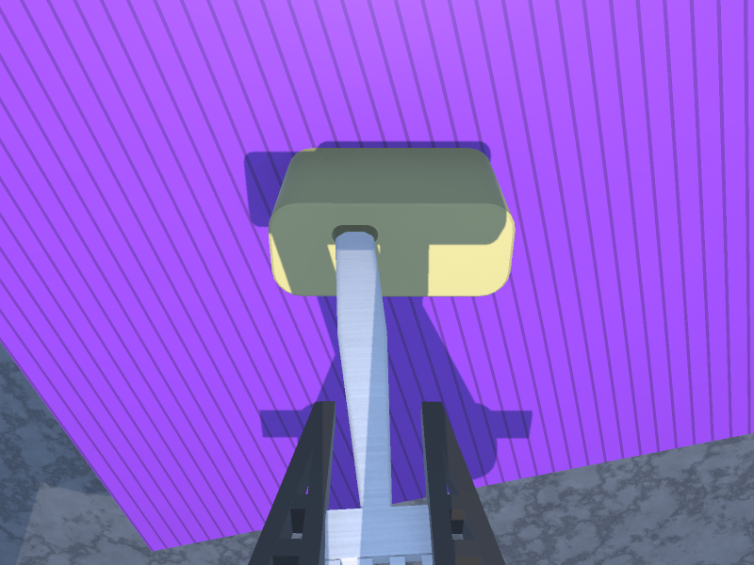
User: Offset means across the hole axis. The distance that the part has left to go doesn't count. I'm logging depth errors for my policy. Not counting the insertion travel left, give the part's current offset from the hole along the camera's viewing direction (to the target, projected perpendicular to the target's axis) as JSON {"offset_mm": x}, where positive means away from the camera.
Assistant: {"offset_mm": -4.6}

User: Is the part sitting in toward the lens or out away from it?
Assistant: in

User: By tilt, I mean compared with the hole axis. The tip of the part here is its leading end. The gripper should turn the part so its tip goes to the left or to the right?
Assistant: So the tip goes to the right.

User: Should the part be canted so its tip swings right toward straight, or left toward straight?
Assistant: Right

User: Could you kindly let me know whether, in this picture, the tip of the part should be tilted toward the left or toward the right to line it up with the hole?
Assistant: The tip should be tilted toward the right.
